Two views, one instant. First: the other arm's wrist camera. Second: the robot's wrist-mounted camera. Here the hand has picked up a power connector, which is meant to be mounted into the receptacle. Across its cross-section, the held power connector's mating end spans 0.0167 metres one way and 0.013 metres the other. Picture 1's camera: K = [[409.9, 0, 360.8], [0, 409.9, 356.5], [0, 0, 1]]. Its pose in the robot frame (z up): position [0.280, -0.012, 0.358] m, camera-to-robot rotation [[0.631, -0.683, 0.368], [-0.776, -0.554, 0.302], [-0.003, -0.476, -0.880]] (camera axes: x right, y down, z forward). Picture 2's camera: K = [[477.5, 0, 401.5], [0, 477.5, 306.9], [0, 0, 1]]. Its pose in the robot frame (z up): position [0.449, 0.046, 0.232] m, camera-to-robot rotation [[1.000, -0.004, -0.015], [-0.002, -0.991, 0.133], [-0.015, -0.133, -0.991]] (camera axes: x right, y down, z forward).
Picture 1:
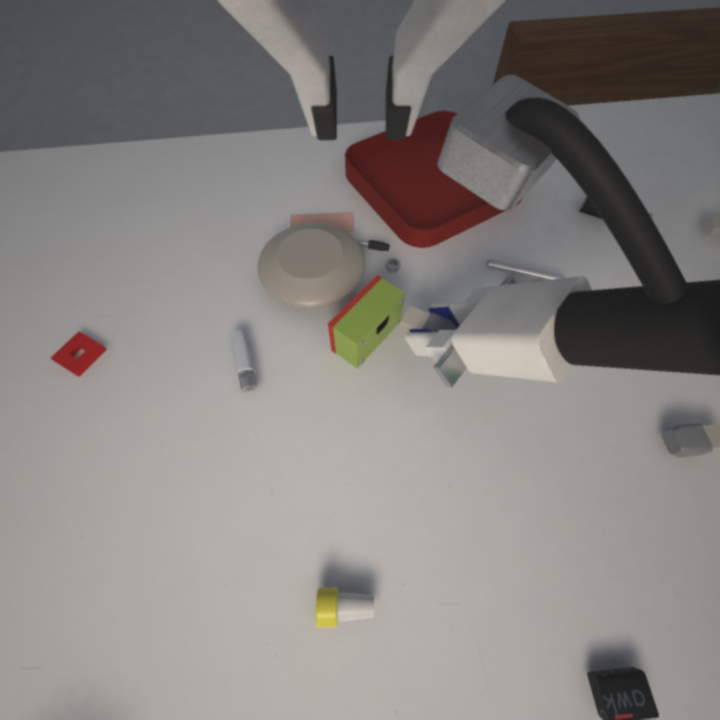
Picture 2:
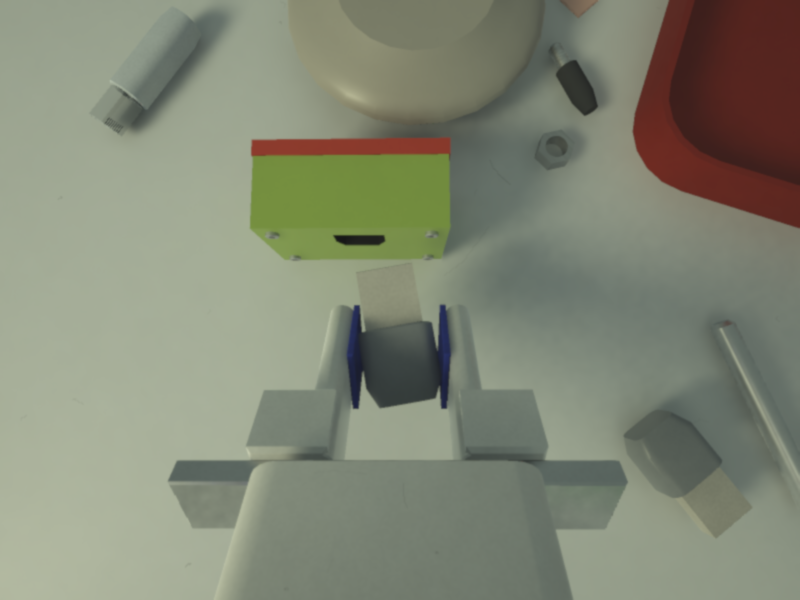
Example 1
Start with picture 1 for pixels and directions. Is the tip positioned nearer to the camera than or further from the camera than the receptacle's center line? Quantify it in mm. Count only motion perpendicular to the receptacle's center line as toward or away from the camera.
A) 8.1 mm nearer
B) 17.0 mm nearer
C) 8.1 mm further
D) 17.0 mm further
A
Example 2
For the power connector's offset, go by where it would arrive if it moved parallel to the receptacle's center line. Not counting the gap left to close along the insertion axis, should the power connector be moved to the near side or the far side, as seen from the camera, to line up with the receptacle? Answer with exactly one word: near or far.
far
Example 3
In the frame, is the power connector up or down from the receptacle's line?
It's up from the line in the frame.
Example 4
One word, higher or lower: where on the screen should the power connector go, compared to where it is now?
lower
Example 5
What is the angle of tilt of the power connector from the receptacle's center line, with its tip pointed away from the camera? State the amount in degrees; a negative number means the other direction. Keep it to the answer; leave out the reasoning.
-5
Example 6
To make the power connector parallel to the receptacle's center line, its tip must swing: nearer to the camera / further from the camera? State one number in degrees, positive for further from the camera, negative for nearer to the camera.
5
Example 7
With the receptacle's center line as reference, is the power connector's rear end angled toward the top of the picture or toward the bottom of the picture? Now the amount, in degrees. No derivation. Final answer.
9° up
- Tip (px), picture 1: [404, 317]
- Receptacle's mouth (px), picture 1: [382, 325]
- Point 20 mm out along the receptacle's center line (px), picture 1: [402, 338]
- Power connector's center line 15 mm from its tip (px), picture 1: [421, 325]
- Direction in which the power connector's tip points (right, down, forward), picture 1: [-0.87, -0.43, 0.24]
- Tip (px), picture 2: [385, 271]
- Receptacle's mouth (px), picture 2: [360, 240]
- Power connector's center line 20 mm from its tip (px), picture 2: [396, 336]
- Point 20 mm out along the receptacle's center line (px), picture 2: [359, 298]
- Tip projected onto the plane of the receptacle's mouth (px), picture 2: [385, 227]
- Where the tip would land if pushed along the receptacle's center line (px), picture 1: [390, 308]
